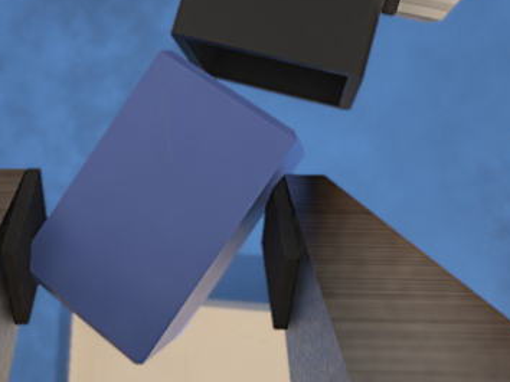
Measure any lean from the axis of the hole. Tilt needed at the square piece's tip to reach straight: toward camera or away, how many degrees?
Away, 5°

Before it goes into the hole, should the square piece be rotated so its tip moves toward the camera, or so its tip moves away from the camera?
It should be rotated so its tip moves away from the camera.

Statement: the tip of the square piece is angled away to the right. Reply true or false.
true

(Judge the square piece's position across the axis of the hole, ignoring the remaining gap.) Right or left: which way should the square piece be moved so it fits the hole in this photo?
right
